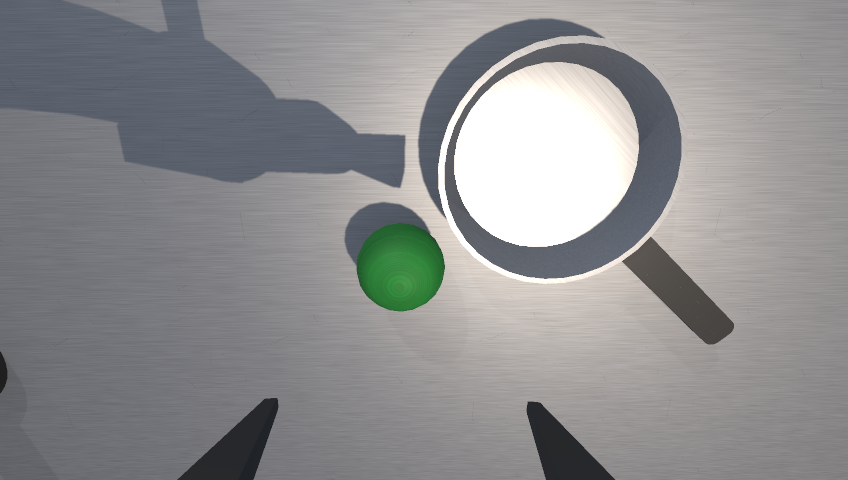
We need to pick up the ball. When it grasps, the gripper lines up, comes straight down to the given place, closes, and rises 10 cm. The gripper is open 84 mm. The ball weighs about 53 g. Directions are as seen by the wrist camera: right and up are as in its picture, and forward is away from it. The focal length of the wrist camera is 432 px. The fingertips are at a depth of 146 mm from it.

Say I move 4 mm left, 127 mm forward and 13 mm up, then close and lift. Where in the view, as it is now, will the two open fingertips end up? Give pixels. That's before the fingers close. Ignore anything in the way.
[340, 305] and [473, 308]

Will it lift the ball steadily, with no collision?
No
